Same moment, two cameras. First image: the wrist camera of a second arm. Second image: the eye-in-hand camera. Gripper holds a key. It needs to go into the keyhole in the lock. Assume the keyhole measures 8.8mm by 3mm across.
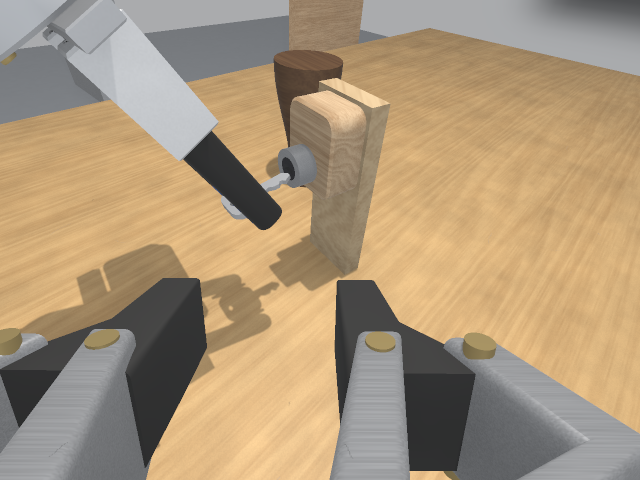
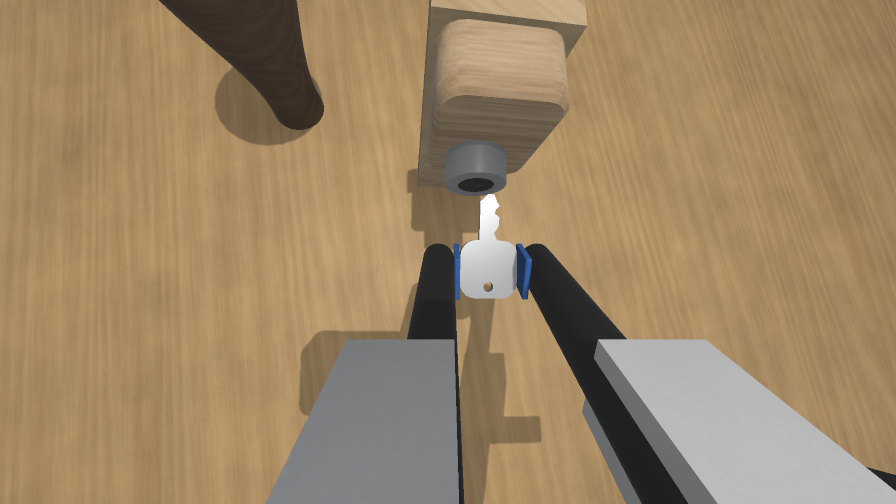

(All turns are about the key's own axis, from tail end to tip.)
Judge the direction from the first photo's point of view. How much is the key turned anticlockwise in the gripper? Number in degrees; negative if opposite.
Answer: -6

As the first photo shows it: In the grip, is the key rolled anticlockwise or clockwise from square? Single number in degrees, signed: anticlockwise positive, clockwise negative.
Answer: -6

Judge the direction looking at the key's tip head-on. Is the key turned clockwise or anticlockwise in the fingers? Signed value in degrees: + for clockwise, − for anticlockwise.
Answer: -6

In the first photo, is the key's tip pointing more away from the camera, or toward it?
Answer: Away
